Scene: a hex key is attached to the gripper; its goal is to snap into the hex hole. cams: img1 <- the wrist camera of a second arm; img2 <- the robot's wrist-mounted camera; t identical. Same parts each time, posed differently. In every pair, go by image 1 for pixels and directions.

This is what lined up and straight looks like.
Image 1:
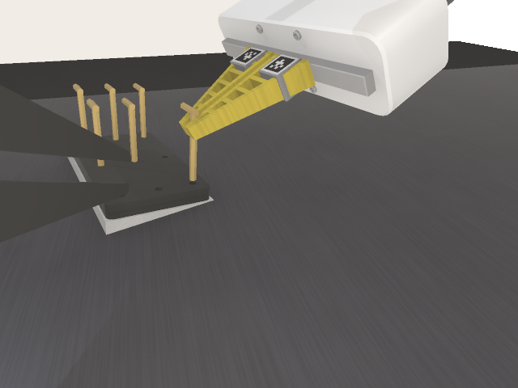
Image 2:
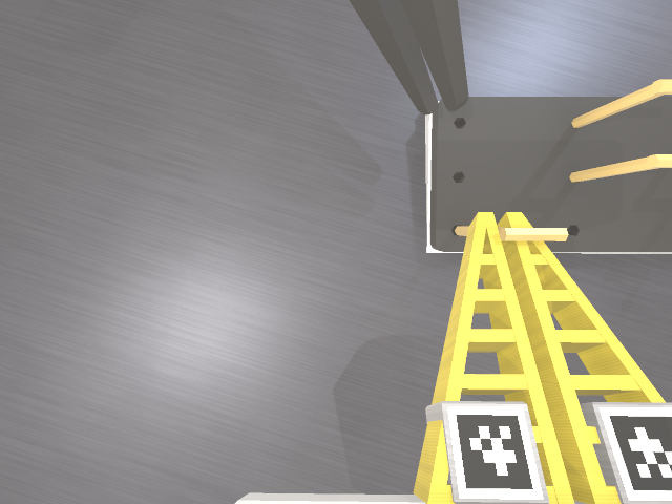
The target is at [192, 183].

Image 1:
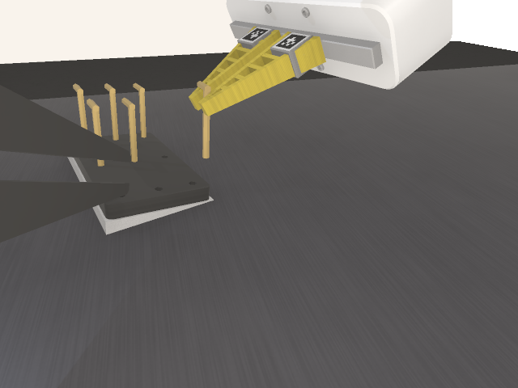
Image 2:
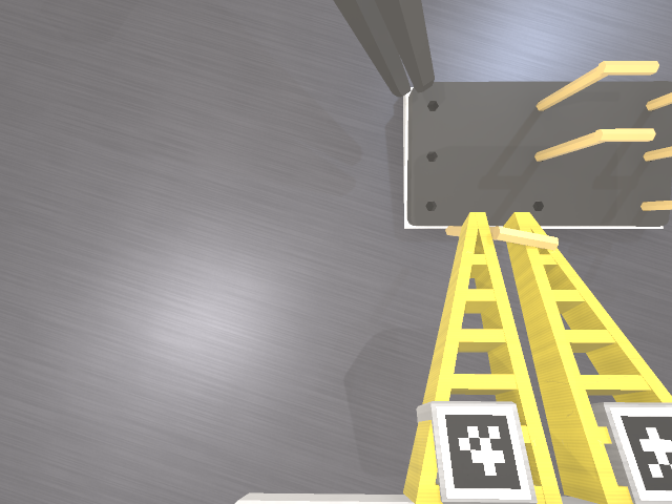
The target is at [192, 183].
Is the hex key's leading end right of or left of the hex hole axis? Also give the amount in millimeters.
Right, 7.0 mm

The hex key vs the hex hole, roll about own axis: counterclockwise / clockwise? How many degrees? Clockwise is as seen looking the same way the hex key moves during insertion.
Clockwise, 10°

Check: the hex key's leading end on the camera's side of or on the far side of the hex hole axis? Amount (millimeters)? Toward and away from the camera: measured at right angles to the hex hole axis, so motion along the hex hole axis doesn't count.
Far side, 7.6 mm

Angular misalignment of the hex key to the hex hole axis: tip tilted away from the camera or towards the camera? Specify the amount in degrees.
Towards, 2°

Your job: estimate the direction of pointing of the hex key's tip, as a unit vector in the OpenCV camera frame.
[-0.07, 0.91, 0.42]

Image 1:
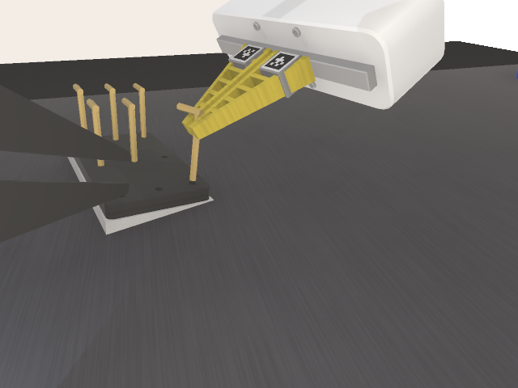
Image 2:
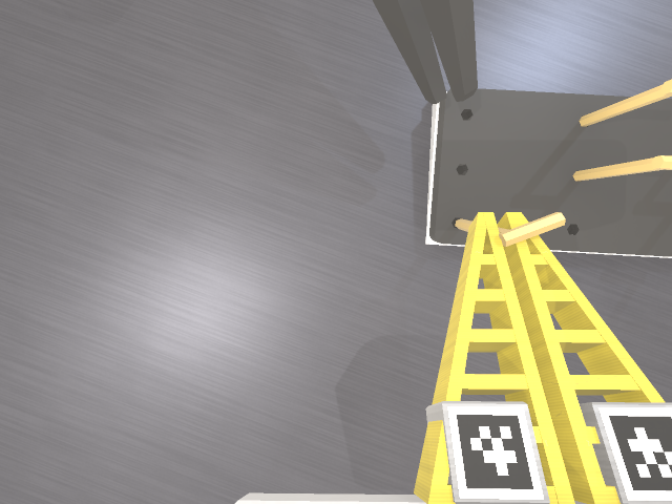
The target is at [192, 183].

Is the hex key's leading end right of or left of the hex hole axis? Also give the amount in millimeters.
Right, 0.1 mm

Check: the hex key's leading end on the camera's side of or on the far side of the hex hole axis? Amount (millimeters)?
Far side, 0.3 mm

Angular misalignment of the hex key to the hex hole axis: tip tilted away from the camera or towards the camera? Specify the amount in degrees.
Towards, 1°

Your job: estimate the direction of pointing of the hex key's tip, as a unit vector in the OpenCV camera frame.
[-0.15, 0.90, 0.41]

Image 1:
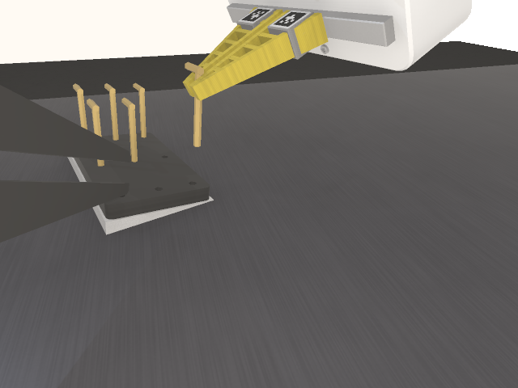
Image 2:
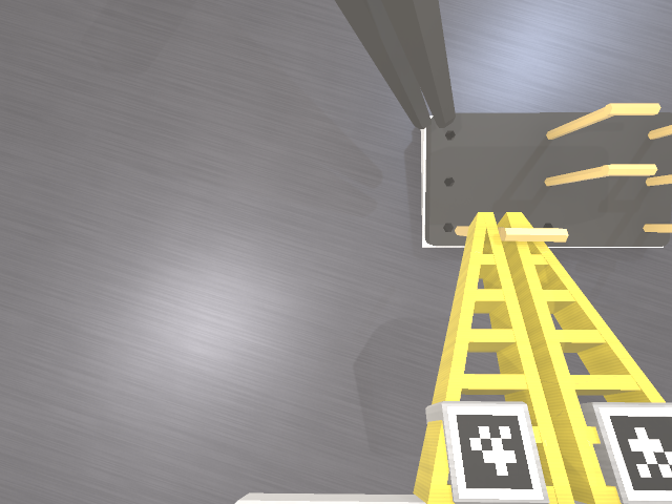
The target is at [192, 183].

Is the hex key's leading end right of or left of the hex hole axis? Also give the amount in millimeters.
Right, 1.9 mm

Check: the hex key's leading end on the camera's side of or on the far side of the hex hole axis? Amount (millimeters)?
Camera's side, 2.5 mm

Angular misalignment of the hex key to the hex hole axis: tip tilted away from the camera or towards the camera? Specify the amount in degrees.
0°

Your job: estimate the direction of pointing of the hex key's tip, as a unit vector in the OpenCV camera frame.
[-0.10, 0.89, 0.45]
